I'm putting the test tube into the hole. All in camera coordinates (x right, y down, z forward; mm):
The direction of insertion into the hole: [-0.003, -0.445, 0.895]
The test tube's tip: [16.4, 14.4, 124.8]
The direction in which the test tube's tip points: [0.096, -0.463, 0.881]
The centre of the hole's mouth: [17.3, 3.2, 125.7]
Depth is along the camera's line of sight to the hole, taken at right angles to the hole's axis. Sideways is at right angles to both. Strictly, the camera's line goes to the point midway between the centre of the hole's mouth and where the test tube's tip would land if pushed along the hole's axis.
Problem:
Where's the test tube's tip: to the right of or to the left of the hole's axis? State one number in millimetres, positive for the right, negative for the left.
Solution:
-3.4

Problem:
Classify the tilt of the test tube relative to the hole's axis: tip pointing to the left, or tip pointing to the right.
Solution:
Right

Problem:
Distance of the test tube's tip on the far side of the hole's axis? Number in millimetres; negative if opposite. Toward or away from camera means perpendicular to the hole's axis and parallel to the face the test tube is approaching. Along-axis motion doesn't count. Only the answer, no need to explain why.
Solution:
9.1
